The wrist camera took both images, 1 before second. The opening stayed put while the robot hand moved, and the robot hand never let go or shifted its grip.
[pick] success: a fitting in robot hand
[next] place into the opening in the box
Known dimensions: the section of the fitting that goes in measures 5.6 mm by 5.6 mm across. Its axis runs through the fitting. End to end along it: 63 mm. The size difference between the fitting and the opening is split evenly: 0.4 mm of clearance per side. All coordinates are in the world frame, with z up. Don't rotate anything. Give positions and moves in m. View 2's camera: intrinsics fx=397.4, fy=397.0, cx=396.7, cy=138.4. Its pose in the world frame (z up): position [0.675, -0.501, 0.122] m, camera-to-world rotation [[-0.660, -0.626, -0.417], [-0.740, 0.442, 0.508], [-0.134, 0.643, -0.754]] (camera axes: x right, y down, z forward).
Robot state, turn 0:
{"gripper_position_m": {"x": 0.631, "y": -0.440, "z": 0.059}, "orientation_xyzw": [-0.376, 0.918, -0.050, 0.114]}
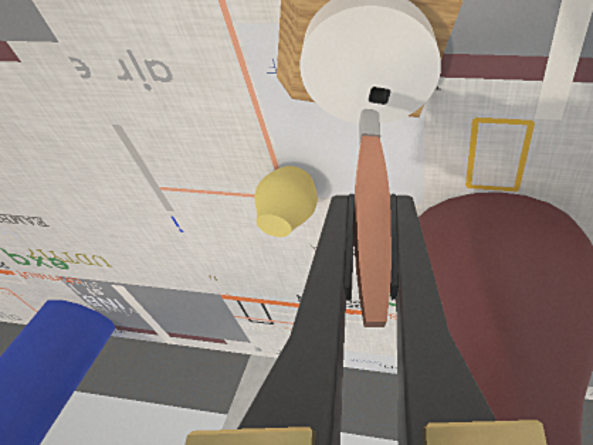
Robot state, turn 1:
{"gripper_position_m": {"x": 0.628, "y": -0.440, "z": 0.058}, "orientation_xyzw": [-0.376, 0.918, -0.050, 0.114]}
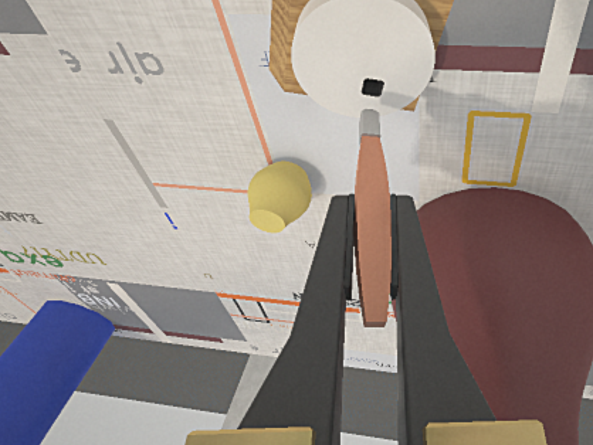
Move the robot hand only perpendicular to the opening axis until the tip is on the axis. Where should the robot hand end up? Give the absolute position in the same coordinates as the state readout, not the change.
{"x": 0.629, "y": -0.443, "z": 0.058}
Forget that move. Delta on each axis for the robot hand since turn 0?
{"x": -0.003, "y": 0.000, "z": -0.001}
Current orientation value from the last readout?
[-0.376, 0.918, -0.050, 0.114]
